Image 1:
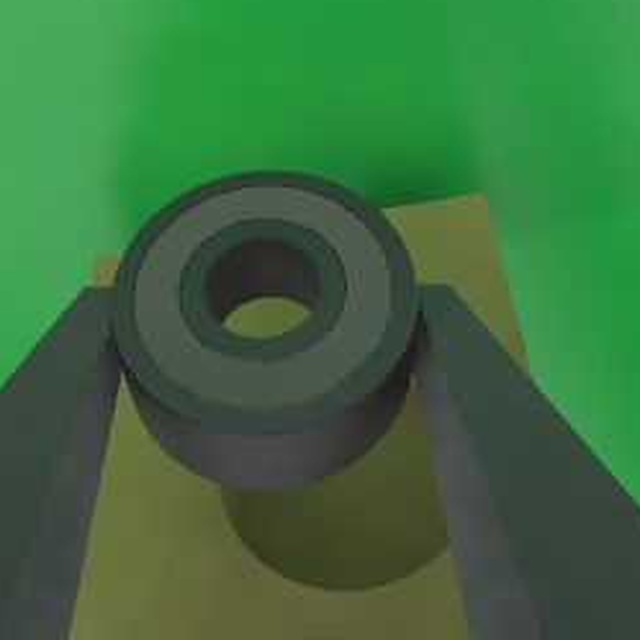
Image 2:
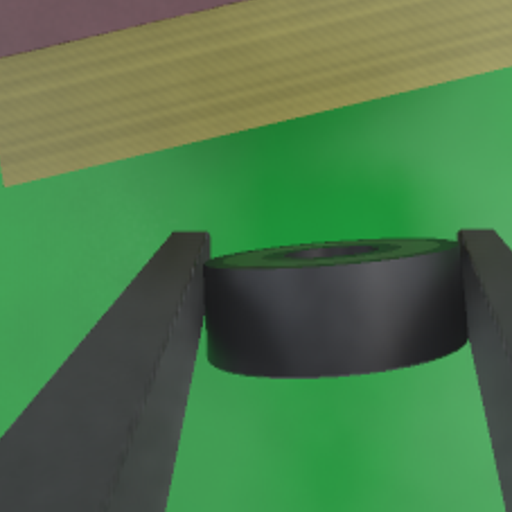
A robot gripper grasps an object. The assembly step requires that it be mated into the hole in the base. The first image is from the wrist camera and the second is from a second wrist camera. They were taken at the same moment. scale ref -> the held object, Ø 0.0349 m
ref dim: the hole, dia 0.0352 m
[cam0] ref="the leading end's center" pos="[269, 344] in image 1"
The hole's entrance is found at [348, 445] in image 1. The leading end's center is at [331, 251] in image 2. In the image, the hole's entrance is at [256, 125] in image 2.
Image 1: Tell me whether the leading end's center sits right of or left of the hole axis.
Left
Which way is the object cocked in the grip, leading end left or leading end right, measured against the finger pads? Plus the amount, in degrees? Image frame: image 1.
3.9° right
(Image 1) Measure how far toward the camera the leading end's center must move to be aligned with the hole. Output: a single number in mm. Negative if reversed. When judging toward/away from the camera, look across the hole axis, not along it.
4.2
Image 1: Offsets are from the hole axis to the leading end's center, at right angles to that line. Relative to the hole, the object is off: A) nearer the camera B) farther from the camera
B
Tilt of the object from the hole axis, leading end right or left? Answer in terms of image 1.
Left
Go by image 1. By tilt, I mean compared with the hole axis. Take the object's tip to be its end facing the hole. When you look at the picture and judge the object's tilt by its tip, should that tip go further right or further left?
The tip should go further right.
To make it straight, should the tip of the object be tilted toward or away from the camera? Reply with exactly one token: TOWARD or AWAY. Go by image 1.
TOWARD
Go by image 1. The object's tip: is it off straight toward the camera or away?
Away, by 7.0°.
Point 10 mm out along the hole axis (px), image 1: [333, 401]
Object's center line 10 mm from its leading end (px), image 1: [263, 296]
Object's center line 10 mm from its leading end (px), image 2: [337, 328]
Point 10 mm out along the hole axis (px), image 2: [272, 198]
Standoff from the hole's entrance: 19.1 mm
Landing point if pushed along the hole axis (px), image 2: [299, 114]
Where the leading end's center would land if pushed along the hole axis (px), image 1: [302, 432]
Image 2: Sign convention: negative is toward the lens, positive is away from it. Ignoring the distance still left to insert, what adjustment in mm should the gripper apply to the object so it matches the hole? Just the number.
-2.4
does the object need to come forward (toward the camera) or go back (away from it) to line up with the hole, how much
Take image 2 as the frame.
forward, 2.4 mm
